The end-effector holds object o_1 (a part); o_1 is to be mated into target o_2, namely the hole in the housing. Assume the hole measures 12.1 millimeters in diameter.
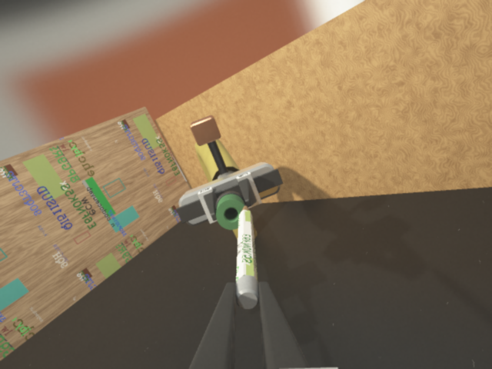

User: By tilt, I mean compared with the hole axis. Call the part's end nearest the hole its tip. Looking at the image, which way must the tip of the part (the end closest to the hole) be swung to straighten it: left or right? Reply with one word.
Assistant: left
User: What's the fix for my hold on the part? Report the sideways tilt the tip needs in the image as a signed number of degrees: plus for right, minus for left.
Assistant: -3°
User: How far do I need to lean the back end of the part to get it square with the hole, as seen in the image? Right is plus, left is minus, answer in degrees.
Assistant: 3°
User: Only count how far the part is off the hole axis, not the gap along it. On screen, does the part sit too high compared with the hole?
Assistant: Yes
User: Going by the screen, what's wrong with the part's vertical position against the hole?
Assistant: It's high
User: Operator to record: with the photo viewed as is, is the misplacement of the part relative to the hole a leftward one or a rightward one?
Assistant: Rightward
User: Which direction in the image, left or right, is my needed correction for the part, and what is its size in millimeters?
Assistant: Left, 12.3 mm
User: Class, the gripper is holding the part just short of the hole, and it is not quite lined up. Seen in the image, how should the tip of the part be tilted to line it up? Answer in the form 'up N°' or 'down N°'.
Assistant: down 8°
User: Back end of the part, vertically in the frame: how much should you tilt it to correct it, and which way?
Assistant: 8°, up
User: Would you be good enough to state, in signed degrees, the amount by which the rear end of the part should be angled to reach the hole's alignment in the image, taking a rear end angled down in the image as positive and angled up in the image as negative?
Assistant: -8°
